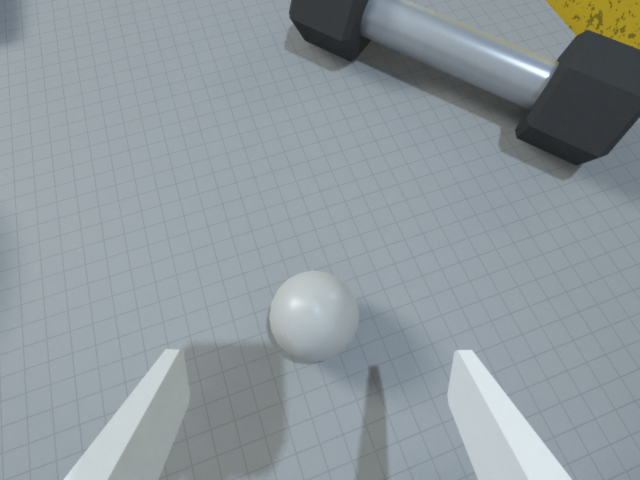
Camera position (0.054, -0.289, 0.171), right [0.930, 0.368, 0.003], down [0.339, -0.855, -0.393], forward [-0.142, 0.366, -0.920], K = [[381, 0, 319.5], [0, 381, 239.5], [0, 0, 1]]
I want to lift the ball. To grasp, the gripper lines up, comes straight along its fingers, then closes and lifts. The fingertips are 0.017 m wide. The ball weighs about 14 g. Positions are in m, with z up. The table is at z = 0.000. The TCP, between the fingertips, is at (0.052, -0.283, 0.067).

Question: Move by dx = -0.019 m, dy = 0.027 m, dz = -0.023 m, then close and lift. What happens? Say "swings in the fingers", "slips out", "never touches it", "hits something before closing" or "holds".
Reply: never touches it

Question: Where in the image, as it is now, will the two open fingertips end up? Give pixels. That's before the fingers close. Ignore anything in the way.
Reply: (197, 279) and (394, 280)
